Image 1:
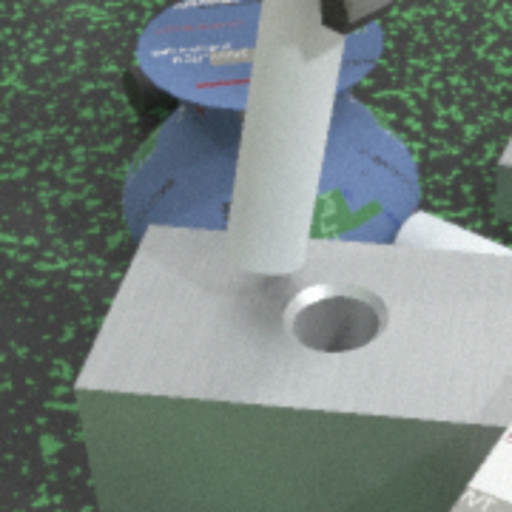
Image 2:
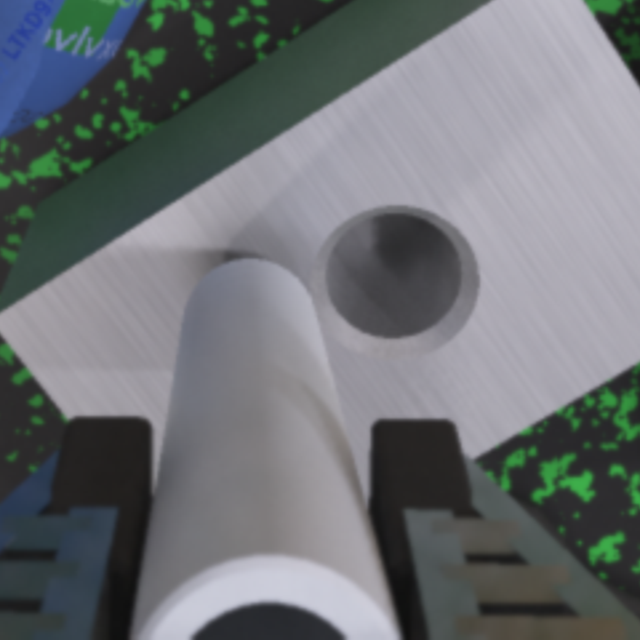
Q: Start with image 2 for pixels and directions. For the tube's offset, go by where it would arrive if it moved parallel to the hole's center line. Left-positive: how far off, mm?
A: 18 mm
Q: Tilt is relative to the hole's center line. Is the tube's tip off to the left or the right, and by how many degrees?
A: The left, 3°
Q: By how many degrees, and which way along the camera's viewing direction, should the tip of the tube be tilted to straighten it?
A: 15° toward the camera
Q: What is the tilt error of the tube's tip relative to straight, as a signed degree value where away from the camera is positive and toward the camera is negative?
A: +15°
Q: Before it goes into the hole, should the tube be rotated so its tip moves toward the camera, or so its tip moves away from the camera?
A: It should be rotated so its tip moves toward the camera.
